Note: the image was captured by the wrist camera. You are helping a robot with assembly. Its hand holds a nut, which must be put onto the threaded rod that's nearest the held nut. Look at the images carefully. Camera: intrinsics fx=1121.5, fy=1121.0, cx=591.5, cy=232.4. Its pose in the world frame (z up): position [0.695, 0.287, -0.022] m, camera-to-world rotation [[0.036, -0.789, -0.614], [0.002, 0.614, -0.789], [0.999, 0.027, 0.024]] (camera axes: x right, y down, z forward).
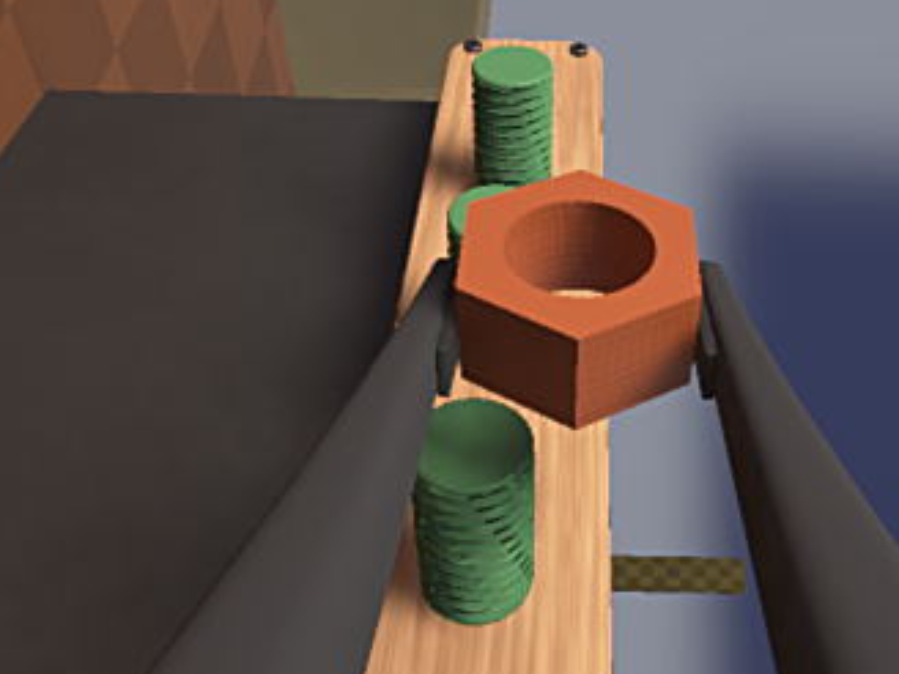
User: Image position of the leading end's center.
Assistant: (576, 337)

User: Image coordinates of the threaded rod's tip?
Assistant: (471, 440)

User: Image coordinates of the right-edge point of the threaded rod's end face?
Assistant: (530, 440)

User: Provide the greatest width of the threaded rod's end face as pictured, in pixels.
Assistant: 119 px

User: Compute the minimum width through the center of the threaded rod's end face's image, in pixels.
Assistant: 89 px

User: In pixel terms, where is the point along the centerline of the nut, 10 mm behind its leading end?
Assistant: (578, 271)

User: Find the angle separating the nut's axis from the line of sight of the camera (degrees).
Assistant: 47 deg

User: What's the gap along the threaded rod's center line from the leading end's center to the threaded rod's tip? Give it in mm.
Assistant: 14.8 mm

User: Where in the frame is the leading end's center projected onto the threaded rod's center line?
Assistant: (467, 353)

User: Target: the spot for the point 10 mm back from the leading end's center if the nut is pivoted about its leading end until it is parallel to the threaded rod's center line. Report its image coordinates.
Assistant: (578, 271)

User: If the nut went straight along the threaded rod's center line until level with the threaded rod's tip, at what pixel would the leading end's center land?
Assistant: (573, 424)

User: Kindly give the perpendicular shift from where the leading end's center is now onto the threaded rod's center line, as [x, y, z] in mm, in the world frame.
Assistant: [0.0, 3.1, -12.4]

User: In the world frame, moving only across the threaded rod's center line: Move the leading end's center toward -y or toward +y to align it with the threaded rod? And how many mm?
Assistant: +y, 3.1 mm

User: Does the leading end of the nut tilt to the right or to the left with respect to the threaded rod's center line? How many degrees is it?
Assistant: 0 deg

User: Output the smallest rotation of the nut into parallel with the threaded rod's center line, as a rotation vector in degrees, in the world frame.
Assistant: [0, 0, 0]

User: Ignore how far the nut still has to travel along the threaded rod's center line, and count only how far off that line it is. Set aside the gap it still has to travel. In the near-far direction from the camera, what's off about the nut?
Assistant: It's too far from the camera.

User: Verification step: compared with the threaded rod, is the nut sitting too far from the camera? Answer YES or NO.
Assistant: YES

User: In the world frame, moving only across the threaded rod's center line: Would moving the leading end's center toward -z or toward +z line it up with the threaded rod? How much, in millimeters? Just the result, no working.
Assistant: -z, 12.4 mm

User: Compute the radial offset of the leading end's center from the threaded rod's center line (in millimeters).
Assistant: 12.8 mm
